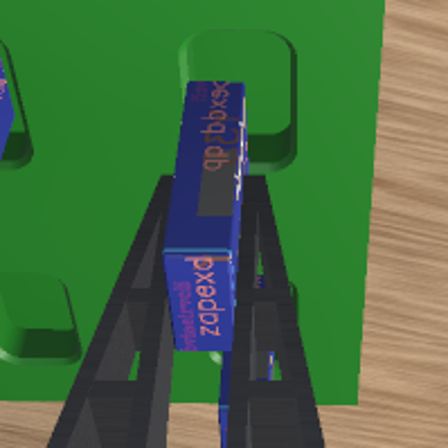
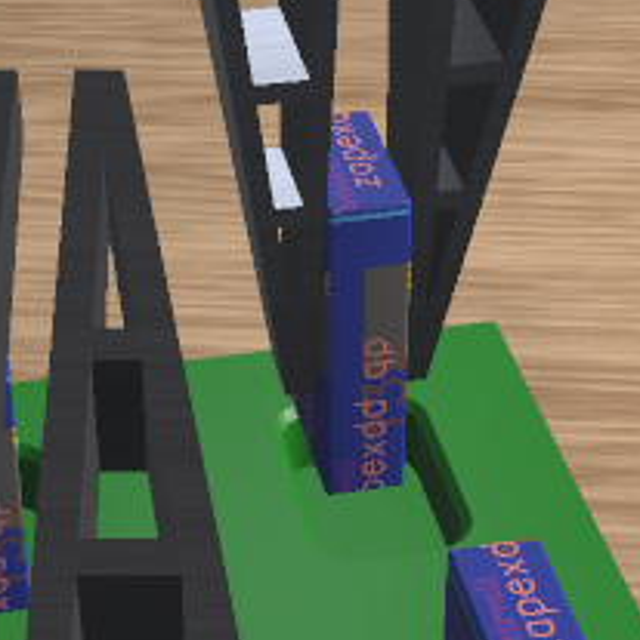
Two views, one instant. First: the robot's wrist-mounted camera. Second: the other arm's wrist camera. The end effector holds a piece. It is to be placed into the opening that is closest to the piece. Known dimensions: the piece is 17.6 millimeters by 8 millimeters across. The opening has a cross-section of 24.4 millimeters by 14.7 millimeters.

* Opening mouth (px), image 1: (240, 105)
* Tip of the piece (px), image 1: (219, 129)
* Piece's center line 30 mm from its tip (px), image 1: (203, 285)
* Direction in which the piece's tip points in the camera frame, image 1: [0.01, -0.71, 0.70]
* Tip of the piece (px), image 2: (345, 438)
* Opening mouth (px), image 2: (370, 472)
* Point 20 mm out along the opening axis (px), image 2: (372, 315)
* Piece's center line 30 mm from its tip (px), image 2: (347, 189)
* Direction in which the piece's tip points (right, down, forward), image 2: [0.01, 0.84, 0.54]
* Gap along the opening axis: 5 mm
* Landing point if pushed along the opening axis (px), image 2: (344, 478)
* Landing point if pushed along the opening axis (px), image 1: (221, 107)
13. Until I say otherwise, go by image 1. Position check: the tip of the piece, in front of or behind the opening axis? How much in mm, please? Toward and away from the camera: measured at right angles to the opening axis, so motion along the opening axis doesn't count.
Behind, 1 mm
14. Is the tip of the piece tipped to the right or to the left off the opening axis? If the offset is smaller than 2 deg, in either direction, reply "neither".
neither
